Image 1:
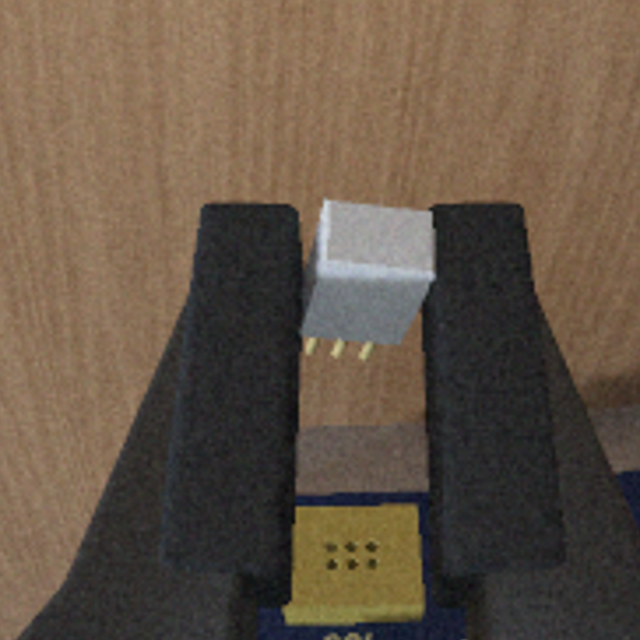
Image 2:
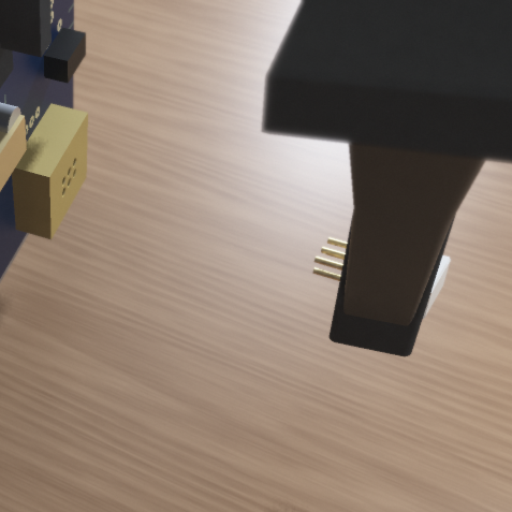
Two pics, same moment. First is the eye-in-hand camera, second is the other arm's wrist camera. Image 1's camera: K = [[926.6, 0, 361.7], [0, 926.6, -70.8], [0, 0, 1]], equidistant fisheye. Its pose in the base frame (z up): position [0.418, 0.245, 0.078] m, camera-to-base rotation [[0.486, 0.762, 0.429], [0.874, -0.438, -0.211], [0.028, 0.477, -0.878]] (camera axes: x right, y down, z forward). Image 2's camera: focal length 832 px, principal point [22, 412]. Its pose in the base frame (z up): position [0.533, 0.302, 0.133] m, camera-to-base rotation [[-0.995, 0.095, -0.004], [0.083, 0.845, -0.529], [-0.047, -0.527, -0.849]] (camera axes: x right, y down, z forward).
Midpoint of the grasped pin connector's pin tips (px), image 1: [338, 341]
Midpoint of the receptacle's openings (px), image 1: [352, 555]
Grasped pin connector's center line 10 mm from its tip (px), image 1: [358, 291]
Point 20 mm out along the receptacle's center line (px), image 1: [349, 489]
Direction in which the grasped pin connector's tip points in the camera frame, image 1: [-0.19, 0.77, 0.61]
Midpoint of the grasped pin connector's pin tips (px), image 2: [321, 255]
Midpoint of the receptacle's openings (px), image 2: [69, 177]
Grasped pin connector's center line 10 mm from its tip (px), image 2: [380, 272]
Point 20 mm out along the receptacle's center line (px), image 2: [176, 206]
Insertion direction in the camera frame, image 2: [-0.91, -0.32, 0.25]
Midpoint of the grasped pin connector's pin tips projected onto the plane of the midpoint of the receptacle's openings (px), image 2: [70, 186]
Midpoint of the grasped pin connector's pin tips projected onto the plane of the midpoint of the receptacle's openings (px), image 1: [347, 537]
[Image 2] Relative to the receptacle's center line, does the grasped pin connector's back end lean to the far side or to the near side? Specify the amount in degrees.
15° to the near side
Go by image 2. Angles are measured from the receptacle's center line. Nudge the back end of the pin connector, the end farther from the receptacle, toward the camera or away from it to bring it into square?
Away from it
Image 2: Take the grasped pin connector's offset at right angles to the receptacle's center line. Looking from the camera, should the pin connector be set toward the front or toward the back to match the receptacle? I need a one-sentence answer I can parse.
It should be set toward the front.
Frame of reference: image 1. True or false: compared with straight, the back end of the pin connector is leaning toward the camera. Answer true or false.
true
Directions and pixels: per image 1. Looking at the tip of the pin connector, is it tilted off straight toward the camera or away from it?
Away
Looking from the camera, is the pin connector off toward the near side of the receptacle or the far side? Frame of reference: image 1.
Far side
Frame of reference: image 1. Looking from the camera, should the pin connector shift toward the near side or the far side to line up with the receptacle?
Near side
